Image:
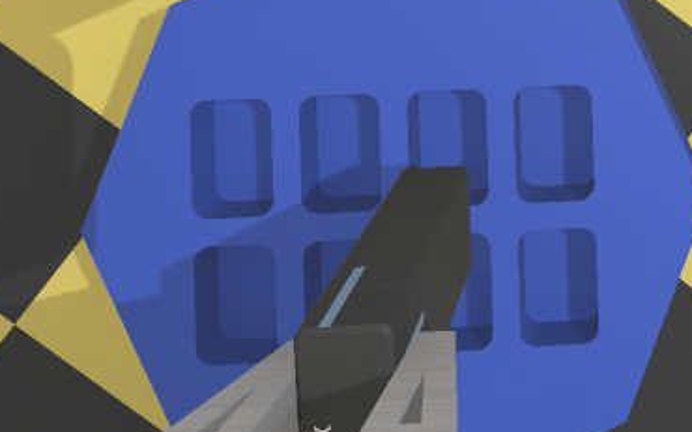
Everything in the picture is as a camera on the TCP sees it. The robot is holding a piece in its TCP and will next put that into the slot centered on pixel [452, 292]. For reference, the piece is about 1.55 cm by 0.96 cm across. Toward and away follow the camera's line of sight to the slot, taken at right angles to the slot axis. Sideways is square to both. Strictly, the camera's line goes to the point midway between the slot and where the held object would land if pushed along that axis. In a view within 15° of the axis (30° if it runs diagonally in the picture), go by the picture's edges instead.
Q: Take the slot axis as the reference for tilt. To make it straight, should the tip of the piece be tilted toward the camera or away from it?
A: The tip should be tilted 3° away from the camera.
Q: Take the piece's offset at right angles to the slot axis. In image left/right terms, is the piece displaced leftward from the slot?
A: Yes
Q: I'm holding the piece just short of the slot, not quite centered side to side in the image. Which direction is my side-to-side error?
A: Leftward.
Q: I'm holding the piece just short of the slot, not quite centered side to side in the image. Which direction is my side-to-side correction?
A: Rightward.
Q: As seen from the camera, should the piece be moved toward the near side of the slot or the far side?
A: far
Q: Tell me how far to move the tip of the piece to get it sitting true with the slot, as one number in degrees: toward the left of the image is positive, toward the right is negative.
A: -2°
